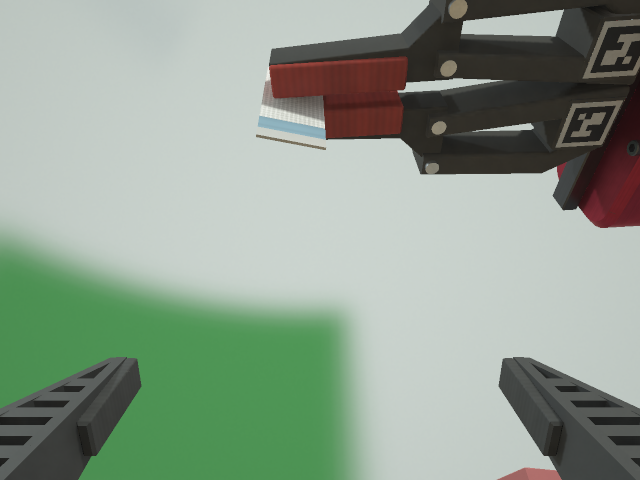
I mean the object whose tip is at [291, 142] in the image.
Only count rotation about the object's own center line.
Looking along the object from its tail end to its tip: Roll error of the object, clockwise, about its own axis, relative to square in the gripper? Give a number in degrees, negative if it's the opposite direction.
-16
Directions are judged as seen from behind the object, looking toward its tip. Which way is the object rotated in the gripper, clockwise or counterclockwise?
Counterclockwise
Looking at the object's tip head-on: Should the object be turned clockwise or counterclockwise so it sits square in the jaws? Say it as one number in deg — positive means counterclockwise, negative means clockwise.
+16
